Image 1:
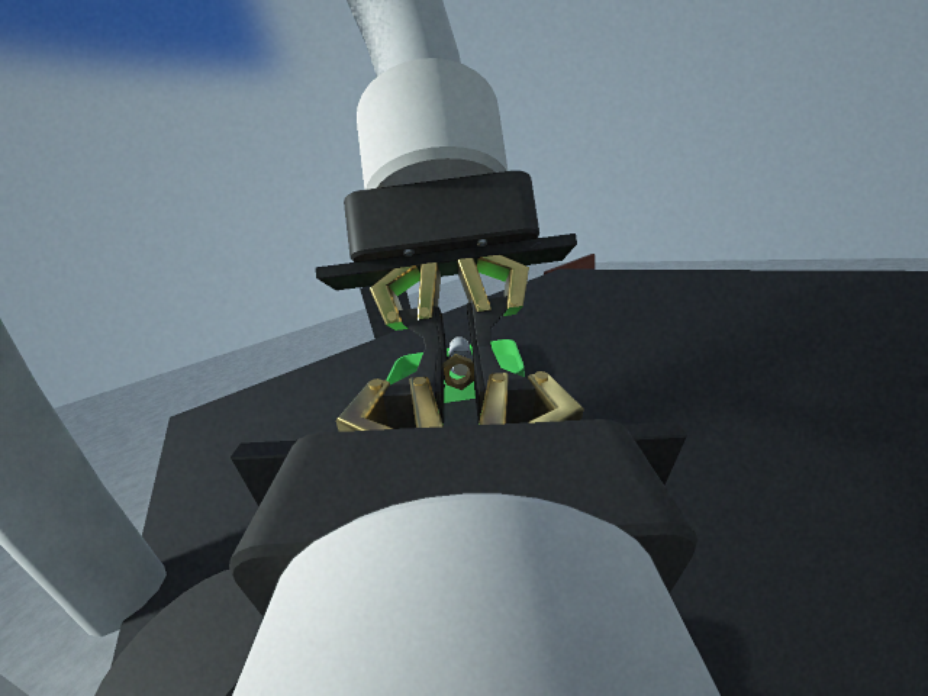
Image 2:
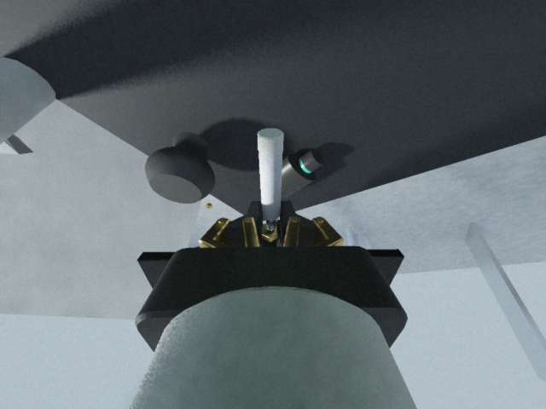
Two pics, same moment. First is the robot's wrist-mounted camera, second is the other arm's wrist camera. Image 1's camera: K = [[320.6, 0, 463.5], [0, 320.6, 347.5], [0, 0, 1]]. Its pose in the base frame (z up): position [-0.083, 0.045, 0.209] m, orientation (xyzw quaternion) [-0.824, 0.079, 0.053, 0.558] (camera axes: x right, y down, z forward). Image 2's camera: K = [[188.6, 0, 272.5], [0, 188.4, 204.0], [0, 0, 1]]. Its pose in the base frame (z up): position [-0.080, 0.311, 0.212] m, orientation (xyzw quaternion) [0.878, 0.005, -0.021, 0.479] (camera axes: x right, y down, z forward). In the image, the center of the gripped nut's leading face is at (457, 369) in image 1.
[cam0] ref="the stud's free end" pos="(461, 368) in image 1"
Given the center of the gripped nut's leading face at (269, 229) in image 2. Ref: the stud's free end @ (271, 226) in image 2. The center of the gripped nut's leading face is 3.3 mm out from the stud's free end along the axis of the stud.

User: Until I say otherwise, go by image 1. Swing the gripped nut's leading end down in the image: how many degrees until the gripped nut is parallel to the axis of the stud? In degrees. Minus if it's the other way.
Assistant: +6
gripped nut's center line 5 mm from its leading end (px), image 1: (459, 372)
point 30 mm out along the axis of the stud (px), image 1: (463, 384)
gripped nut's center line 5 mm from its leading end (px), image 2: (270, 232)
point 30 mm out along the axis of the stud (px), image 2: (271, 248)
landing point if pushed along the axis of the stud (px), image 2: (269, 227)
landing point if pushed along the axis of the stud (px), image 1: (457, 367)
